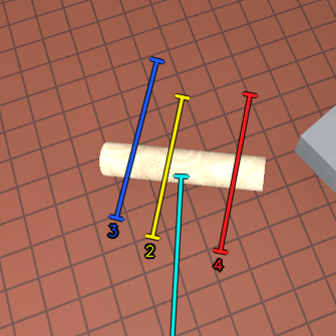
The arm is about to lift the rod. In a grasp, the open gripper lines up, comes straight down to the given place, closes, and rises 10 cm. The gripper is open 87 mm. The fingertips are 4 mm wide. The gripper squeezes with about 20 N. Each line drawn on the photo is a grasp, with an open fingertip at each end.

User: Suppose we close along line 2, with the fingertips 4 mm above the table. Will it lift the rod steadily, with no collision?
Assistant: Yes.
